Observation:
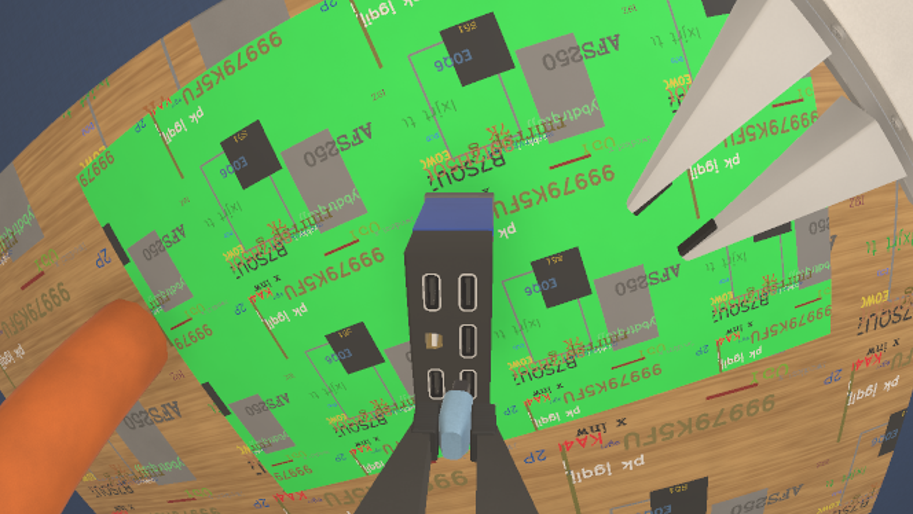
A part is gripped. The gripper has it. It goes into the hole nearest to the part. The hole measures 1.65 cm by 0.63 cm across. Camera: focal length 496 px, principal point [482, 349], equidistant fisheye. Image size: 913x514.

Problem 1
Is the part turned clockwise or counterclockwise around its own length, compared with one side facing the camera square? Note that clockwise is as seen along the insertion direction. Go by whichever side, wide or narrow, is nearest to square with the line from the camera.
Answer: counterclockwise
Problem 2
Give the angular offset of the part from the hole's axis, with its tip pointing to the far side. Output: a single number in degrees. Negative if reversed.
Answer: 0
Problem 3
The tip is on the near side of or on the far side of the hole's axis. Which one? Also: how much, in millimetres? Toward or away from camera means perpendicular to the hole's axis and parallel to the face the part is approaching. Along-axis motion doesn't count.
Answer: near side, 4.0 mm
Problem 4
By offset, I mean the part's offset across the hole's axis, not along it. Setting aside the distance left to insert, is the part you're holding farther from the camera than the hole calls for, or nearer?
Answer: Nearer
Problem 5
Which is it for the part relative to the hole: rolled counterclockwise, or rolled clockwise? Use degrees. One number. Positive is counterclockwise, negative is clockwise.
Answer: -1
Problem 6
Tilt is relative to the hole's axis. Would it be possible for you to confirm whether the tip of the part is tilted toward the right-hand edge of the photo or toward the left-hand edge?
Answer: It is tilted toward the right-hand edge.
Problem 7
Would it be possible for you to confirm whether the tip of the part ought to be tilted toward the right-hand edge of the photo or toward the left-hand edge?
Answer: It ought to be tilted toward the left-hand edge.
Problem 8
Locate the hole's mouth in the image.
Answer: [468, 341]
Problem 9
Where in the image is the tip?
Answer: [461, 396]
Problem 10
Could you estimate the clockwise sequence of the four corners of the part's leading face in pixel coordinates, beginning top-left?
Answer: [453, 378], [469, 379], [469, 413], [454, 412]
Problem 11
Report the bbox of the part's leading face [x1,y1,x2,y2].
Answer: [453, 378, 469, 413]
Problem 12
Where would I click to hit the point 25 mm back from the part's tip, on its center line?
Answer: [452, 441]
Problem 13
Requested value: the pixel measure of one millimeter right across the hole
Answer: 2.2
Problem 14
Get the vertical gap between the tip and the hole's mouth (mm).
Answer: 47.1 mm
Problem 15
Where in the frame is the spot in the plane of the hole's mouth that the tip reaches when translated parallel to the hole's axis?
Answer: [465, 333]
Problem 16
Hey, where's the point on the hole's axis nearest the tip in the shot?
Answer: [464, 405]
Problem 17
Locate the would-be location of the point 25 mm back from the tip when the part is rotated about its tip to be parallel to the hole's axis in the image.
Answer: [458, 442]
